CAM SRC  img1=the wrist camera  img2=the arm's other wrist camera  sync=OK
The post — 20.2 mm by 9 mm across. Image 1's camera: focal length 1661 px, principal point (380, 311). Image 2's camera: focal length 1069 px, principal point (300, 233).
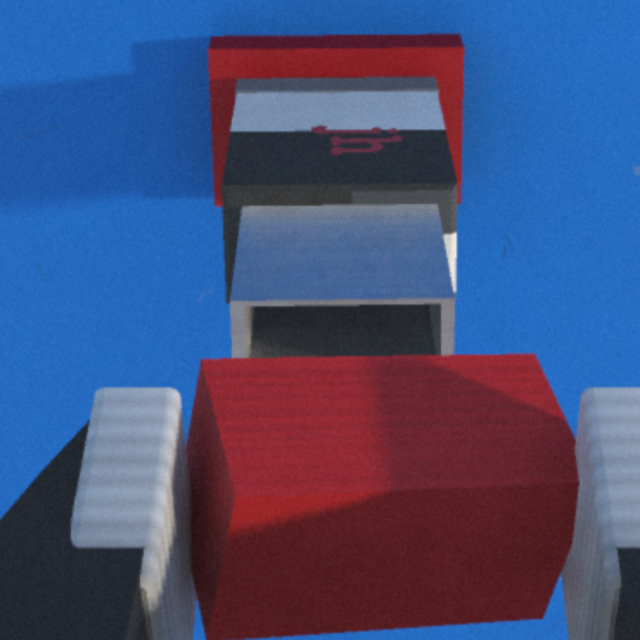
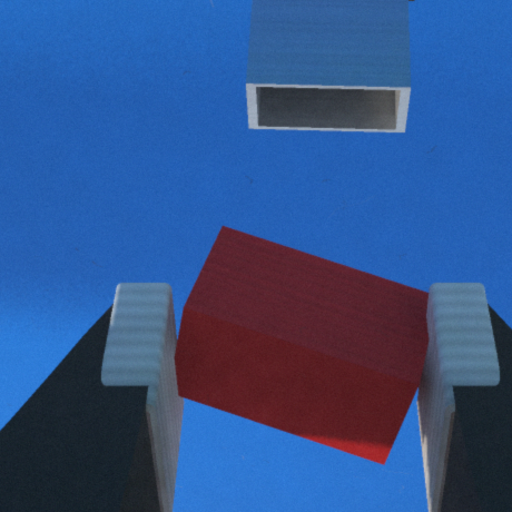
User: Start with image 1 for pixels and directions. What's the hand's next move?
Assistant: Swing the held workpiece's back end 12.0° left and 17.7° closer to the camera, pivoting on its leading end. Twist it 9.2° counterclockwise, as seen from its back end. Shift the held workpiece 0.7 mm left and 4.8 mm farther from the camera. Then slide it straight on.

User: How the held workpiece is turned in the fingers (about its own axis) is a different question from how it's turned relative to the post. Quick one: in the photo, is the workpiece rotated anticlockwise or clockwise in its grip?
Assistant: It's rotated clockwise in its grip.
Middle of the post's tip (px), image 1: (343, 345)
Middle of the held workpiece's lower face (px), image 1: (354, 425)
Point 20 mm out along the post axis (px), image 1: (346, 450)
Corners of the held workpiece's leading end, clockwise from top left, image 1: (200, 356), (533, 351), (488, 486), (175, 499)
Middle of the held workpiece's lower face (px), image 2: (317, 301)
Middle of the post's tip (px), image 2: (327, 108)
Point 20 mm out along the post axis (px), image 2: (324, 244)
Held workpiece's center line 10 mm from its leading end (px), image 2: (296, 363)
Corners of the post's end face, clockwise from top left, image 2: (245, 83), (410, 87), (404, 132), (248, 128)
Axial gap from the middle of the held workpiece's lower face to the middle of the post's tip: 25.0 mm
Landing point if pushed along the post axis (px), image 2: (322, 132)
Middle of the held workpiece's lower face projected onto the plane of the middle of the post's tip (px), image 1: (349, 296)
